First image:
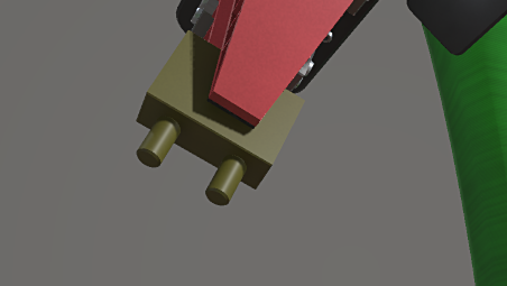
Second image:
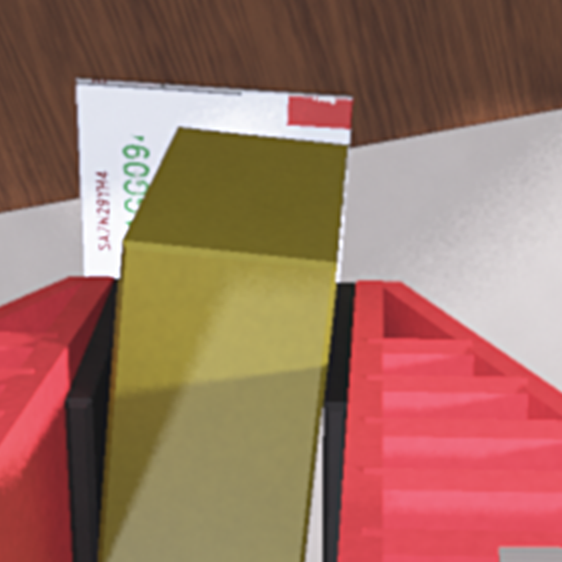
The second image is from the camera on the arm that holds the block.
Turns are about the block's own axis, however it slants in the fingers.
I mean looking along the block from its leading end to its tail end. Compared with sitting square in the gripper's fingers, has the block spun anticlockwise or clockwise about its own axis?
Anticlockwise
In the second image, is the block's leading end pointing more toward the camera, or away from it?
Away
